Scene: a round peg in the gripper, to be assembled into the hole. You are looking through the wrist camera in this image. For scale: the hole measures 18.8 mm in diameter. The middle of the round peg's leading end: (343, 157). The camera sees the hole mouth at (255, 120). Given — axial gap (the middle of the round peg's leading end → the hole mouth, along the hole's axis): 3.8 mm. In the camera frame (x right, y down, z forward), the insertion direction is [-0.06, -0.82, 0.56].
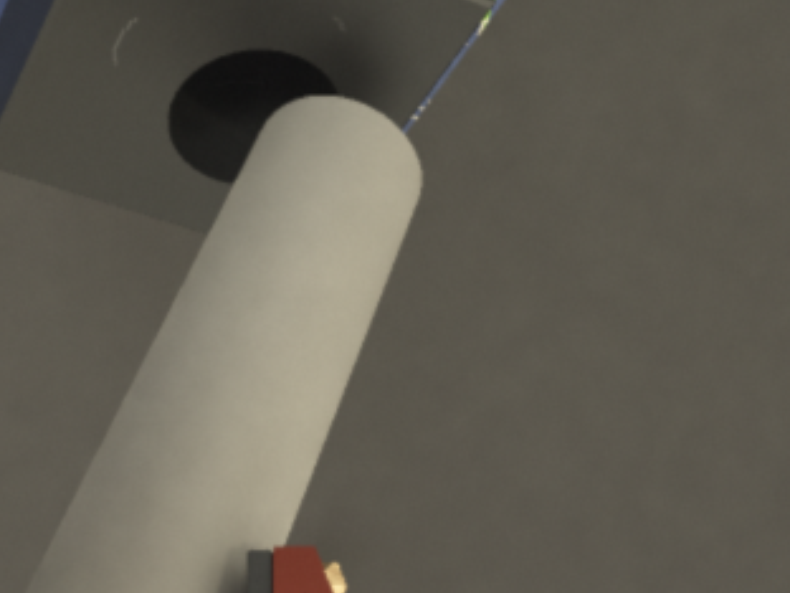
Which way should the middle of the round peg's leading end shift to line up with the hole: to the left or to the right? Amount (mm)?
Left, 9 mm
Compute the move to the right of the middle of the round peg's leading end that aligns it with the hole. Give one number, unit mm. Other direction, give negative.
-9
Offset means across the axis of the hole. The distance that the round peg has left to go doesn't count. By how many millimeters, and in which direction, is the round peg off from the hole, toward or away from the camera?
3 mm away from the camera
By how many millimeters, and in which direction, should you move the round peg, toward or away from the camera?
3 mm toward the camera
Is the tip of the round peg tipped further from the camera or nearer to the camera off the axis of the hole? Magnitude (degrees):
Further, 7 degrees
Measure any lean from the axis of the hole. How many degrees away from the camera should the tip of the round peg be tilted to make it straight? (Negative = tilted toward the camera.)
-7°
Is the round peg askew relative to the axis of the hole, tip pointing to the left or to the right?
Right
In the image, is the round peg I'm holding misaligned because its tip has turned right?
Yes
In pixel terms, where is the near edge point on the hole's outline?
(244, 50)
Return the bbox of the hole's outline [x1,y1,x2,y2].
[167, 49, 341, 185]
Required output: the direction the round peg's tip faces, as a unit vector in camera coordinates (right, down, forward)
[0.31, -0.74, 0.59]
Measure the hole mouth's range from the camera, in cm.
16.3 cm
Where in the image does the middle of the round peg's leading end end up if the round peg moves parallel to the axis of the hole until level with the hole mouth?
(339, 133)
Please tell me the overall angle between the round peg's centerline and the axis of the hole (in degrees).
22 degrees
